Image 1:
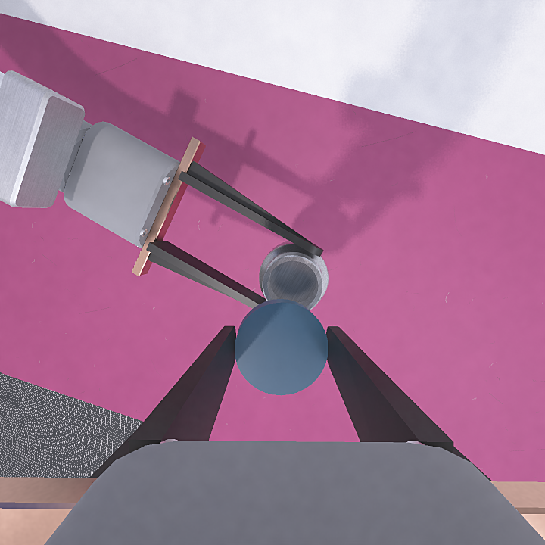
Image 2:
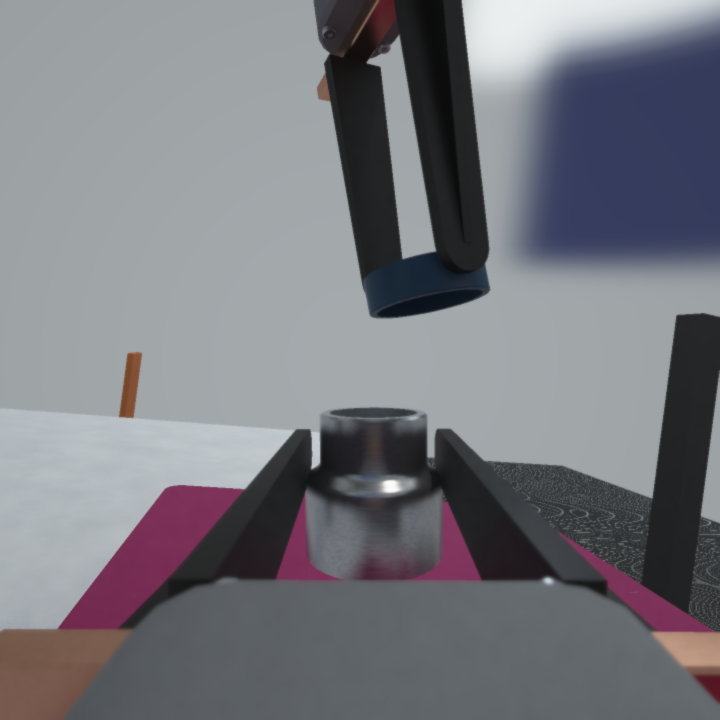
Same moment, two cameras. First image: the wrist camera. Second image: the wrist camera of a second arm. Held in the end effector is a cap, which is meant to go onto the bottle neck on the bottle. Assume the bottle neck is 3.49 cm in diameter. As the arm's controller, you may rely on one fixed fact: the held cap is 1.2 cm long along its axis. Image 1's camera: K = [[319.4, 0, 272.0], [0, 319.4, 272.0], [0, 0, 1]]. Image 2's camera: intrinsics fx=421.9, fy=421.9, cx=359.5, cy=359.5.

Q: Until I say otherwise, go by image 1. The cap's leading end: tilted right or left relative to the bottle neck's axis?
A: left
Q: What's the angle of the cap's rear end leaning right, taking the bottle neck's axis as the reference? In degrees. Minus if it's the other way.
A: 6
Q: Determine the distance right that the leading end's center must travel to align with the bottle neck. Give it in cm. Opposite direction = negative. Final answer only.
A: 0.28
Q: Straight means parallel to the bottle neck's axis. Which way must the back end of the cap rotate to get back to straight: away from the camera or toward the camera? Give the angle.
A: Away from the camera, 8°
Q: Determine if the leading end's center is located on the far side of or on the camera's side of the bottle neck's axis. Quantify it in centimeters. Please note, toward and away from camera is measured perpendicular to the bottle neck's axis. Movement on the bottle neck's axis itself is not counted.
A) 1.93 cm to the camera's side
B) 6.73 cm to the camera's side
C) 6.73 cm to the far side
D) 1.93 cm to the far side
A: D
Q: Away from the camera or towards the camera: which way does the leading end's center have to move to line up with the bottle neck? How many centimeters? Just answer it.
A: towards, 1.93 cm
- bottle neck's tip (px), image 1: (292, 285)
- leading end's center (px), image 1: (279, 341)
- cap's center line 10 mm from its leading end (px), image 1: (281, 348)
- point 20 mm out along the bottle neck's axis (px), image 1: (291, 294)
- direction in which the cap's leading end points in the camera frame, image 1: [-0.04, -0.05, 1.00]
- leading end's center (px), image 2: (428, 304)
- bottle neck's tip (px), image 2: (373, 412)
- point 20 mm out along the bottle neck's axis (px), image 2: (373, 351)
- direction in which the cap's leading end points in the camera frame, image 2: [0.18, 0.98, -0.06]
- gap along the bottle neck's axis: 3.57 cm
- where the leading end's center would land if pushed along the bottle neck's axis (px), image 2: (429, 410)
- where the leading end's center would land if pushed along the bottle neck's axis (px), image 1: (283, 317)
